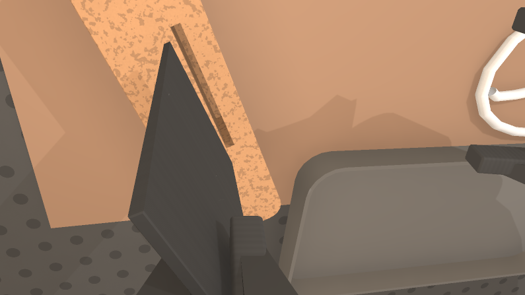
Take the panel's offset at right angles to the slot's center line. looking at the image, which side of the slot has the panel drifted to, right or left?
left
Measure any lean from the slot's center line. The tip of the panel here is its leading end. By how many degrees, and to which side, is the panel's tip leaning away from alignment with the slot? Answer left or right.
4 degrees, right
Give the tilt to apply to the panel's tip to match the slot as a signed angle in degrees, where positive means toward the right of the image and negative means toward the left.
-4°
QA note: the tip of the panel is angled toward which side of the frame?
Right
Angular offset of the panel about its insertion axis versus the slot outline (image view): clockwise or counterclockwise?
counterclockwise
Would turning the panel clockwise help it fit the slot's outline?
Yes.
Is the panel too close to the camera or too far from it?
Too far
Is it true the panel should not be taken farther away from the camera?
Yes
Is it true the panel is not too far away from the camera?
No
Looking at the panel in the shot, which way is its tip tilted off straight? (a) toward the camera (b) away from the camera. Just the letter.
a
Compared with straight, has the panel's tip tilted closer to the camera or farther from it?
Closer to the camera.
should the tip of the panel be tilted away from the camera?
yes
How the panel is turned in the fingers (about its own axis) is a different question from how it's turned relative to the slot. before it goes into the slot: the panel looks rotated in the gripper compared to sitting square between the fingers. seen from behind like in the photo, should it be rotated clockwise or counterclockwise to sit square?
clockwise
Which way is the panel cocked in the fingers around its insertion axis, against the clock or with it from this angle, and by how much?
Against the clock, 23°
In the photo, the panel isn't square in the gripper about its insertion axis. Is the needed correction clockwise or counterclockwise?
Clockwise
